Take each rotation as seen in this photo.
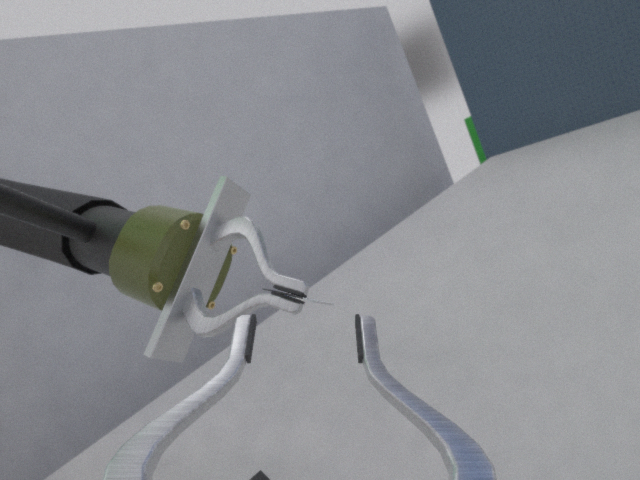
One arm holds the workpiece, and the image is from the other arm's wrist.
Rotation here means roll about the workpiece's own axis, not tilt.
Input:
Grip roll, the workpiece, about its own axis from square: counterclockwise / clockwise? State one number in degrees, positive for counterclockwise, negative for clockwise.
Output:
10
